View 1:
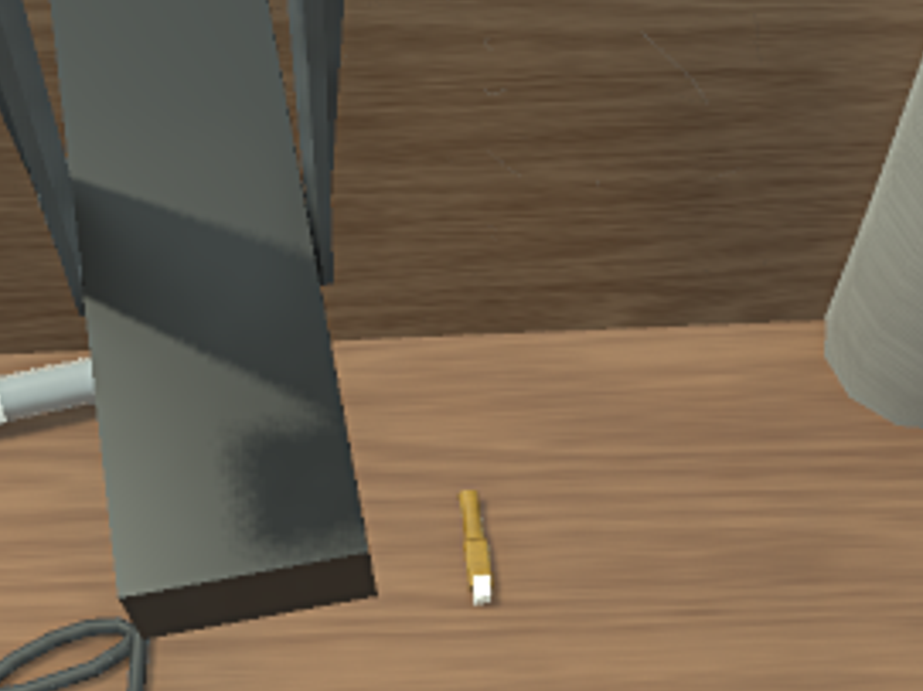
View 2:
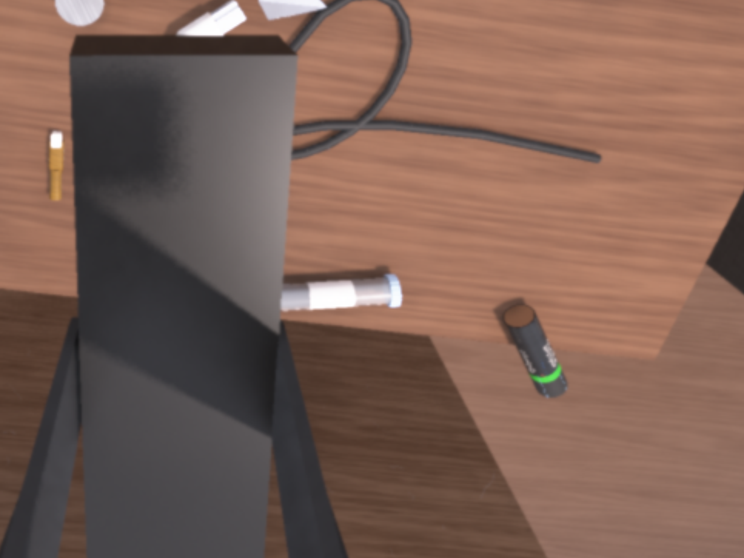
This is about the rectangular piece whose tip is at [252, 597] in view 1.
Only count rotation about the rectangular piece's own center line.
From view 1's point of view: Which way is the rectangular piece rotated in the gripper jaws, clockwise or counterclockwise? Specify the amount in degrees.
counterclockwise, 4 deg

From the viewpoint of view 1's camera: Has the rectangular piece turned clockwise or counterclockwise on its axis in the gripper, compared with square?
counterclockwise

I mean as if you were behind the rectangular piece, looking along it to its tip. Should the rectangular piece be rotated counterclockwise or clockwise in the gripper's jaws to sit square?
counterclockwise
